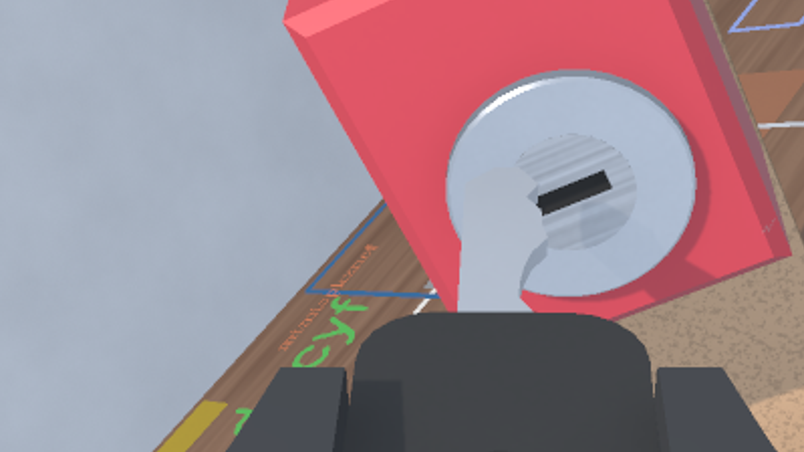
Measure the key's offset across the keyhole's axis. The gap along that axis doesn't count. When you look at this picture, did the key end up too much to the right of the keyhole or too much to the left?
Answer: left
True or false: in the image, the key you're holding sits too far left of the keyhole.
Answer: True
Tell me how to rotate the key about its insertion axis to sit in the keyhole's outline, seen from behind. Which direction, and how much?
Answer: Counterclockwise, 25 degrees
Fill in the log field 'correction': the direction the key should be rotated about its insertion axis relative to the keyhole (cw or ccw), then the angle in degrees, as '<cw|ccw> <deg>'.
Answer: ccw 25
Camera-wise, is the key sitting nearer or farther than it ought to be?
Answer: nearer
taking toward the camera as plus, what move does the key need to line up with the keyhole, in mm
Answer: -7.2 mm
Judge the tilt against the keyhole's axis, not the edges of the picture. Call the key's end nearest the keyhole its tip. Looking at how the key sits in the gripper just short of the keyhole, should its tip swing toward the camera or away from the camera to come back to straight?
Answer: Its tip should swing 4° away from the camera.
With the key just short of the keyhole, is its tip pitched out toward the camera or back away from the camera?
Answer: Out toward the camera
